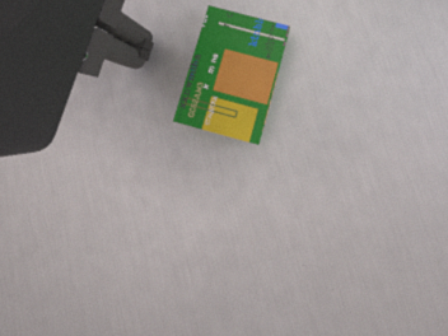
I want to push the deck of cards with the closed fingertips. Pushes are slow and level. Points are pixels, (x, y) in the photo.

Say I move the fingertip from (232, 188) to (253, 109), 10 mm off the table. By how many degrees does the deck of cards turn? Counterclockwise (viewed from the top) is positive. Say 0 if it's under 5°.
18
